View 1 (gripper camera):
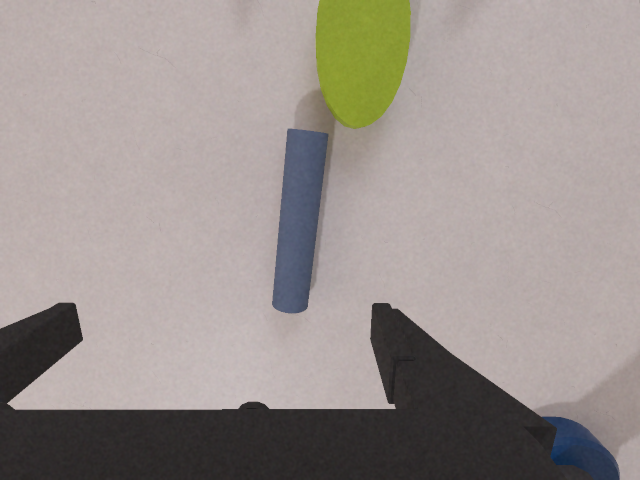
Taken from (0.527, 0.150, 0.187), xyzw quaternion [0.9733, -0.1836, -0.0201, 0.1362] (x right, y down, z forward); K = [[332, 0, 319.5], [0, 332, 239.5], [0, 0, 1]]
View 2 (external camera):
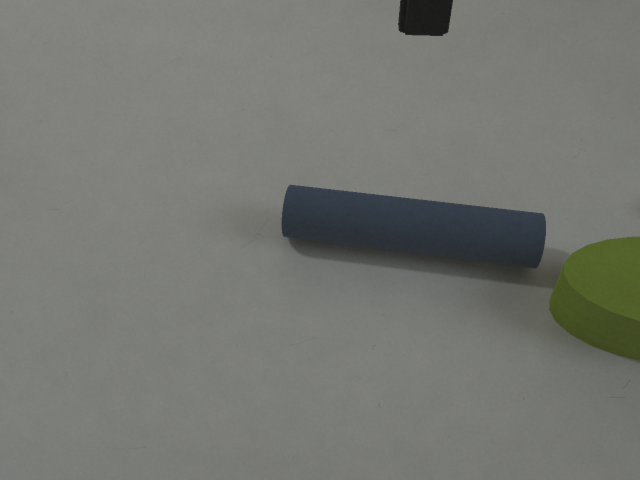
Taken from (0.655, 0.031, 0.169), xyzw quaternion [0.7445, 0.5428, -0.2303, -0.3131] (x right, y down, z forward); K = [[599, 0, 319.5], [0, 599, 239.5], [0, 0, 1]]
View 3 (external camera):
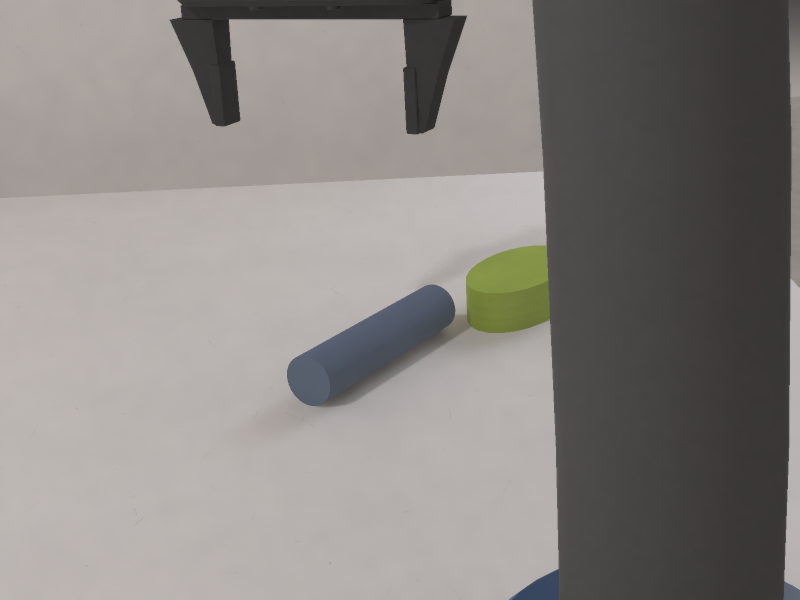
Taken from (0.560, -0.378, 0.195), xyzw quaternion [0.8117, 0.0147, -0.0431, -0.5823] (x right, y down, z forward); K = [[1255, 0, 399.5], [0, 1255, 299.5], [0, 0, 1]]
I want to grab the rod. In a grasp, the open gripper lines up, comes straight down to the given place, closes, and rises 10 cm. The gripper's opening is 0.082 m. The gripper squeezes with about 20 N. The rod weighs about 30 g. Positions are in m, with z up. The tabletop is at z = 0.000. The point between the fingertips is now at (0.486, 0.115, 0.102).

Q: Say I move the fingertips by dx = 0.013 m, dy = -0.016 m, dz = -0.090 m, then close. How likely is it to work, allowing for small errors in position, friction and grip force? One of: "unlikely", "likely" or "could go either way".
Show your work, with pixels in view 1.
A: Open fingertips: (229, 253) and (377, 254)
Their height above the table: 0.012 m
Way in: clear.
The fingers overlap it by 0.009 m from their tips.
Width at the pads: 0.020 m
Once gripped, the pads press on it about 10° from head-on.
Weight: about 30 g
Center of mass: (298, 224), 0.017 m horizontally from the middle of where it's gripped
The pads can hold that.
Answer: likely

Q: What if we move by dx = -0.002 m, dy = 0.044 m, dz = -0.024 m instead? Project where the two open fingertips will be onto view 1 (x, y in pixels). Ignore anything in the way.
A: (49, 168) and (308, 170)

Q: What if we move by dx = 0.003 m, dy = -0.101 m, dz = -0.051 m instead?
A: (263, 434) and (425, 433)
